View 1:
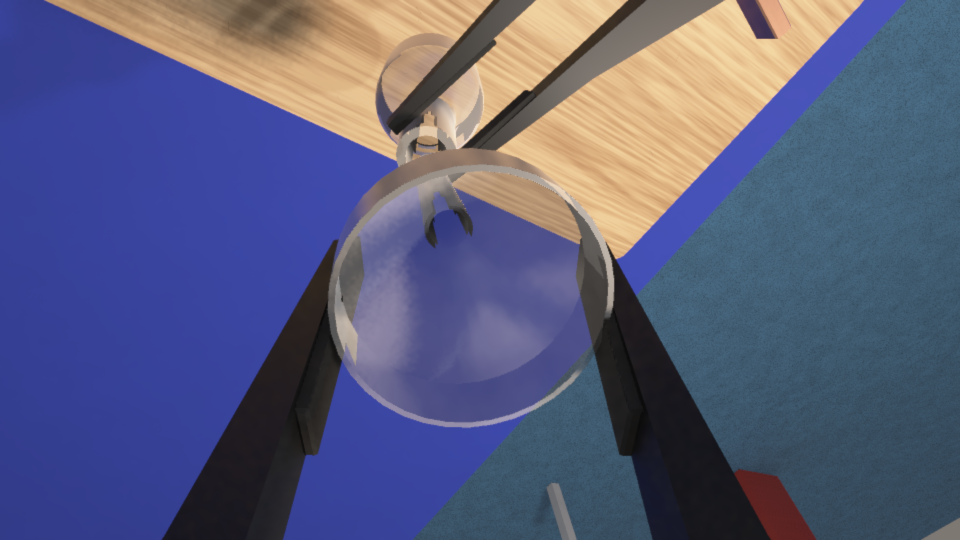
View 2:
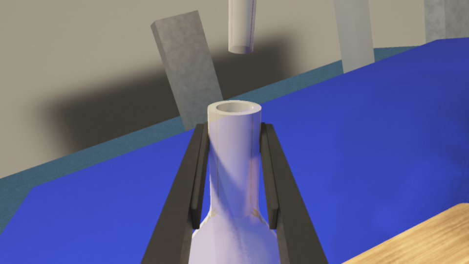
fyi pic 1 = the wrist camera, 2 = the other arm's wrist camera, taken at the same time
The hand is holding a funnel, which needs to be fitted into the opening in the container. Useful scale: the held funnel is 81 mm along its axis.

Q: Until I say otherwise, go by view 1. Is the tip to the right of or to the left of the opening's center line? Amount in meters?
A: Right, 0.0004 m

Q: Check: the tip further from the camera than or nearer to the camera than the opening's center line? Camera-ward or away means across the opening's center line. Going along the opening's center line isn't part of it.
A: Nearer

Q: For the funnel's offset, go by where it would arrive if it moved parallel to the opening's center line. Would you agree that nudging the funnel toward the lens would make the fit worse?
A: Yes

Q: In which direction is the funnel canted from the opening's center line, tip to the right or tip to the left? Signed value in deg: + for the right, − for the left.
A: -5

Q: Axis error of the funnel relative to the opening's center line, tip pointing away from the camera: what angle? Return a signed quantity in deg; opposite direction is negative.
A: 7
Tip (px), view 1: (427, 167)
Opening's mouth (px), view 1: (426, 156)
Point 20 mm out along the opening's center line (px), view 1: (425, 182)
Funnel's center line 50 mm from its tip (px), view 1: (449, 230)
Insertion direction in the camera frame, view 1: [-0.06, -0.48, 0.87]
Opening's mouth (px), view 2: (234, 107)
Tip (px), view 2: (240, 50)
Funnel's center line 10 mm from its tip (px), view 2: (242, 13)
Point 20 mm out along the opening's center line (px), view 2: (234, 40)
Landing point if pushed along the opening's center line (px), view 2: (240, 109)
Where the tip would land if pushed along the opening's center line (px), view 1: (428, 146)
